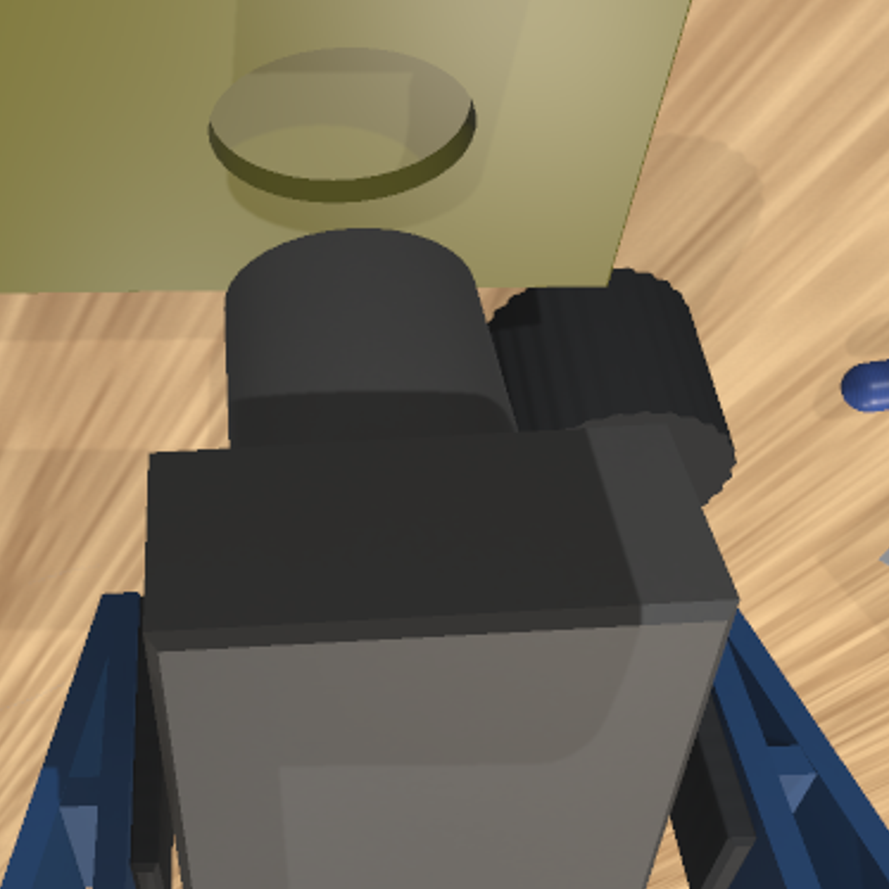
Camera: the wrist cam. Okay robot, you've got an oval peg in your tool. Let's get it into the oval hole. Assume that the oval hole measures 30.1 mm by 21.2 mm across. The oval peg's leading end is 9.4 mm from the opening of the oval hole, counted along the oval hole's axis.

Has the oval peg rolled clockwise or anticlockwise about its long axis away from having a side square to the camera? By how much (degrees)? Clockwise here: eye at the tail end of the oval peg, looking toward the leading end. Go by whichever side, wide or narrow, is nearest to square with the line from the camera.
8° clockwise
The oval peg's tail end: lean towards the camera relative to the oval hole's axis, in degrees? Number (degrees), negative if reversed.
+6
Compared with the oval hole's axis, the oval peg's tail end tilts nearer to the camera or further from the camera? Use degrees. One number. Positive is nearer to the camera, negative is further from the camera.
+6
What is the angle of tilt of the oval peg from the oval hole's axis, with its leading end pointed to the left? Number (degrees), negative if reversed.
+1
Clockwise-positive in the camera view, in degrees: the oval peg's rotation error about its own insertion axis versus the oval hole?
-3°
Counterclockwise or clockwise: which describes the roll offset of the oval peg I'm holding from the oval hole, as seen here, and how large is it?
Counterclockwise, 3°.
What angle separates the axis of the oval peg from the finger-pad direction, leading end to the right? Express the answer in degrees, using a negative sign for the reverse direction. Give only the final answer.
-1
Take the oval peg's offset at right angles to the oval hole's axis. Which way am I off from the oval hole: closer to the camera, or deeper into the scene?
Deeper into the scene.
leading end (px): (349, 301)
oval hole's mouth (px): (342, 129)
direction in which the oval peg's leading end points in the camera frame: [-0.03, -0.65, 0.76]
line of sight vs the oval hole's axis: 37°
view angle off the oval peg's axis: 38°
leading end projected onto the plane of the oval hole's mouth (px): (343, 247)
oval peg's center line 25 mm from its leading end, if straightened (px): (370, 468)
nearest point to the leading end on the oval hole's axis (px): (349, 182)
